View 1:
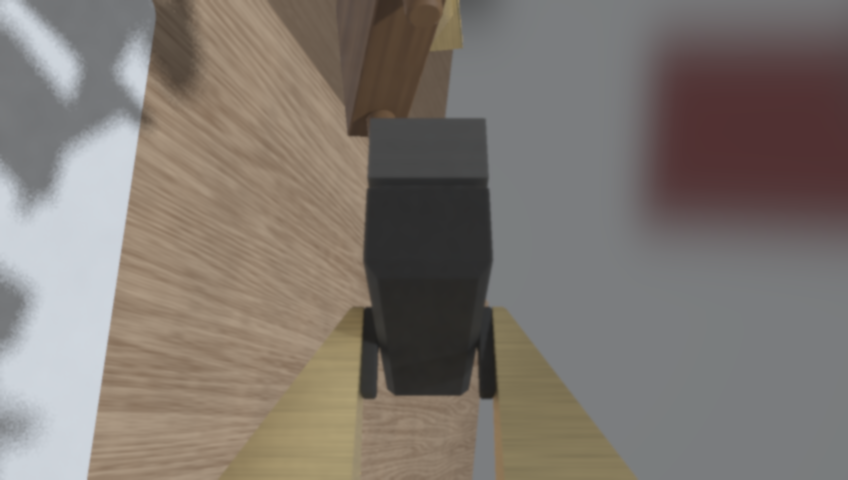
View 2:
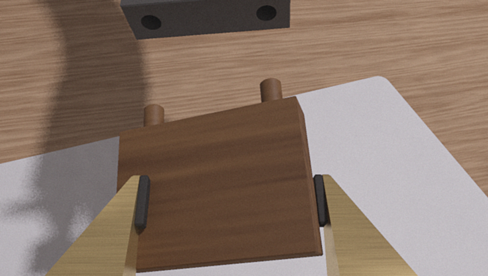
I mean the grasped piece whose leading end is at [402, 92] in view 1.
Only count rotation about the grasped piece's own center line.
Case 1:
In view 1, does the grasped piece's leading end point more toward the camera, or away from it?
Toward

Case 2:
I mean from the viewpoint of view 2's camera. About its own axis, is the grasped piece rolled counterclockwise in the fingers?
Yes

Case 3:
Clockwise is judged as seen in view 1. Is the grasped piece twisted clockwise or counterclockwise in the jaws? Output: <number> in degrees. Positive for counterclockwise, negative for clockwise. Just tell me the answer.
-20

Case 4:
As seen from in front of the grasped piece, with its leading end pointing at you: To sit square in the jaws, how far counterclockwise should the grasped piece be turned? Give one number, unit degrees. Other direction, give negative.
+20

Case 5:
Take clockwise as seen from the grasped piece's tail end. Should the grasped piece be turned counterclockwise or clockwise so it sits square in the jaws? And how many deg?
Clockwise, 20°
